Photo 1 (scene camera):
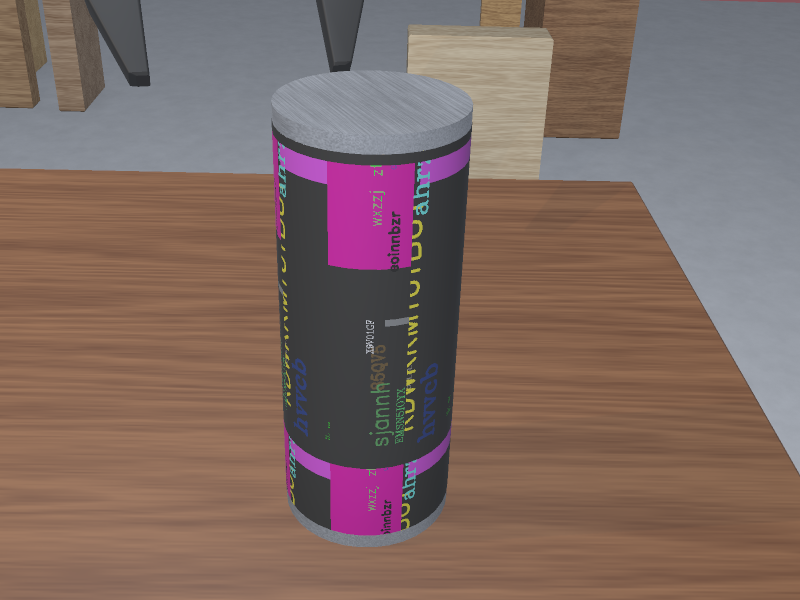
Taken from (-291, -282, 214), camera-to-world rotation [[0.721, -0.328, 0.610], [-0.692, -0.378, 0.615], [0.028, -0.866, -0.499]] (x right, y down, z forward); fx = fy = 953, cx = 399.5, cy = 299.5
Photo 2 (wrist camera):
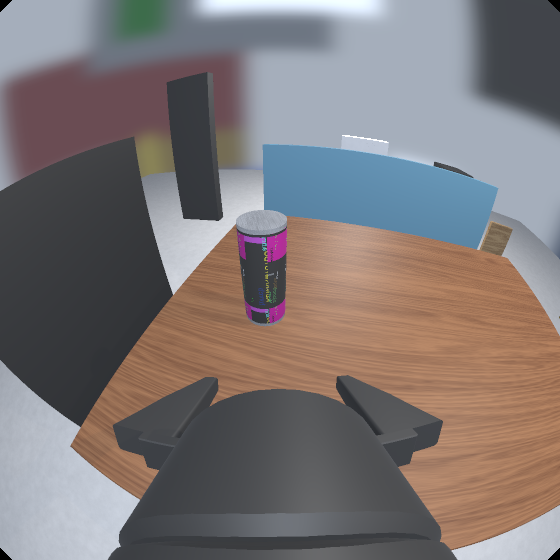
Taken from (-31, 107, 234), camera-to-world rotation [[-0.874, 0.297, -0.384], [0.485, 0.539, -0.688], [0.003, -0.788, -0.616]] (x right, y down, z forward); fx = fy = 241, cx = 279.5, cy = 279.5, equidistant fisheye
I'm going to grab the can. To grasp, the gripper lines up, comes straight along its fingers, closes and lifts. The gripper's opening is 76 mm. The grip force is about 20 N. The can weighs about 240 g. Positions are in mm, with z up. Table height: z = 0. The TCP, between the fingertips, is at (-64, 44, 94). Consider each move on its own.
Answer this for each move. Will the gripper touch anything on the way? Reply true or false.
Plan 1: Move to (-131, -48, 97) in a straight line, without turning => false
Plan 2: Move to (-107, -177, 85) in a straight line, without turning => true
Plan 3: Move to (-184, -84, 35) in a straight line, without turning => true
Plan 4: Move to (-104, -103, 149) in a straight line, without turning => false
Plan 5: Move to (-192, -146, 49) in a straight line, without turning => true
